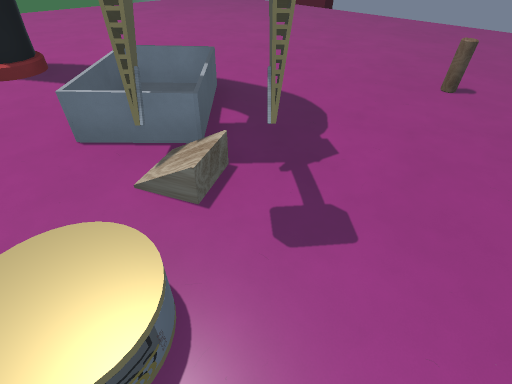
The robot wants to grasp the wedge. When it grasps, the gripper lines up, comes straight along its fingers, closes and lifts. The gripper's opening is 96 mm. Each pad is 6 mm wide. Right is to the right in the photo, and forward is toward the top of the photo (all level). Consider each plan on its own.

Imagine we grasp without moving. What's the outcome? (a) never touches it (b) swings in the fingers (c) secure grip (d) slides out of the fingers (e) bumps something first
a

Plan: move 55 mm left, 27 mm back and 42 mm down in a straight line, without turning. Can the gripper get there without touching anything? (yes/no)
no
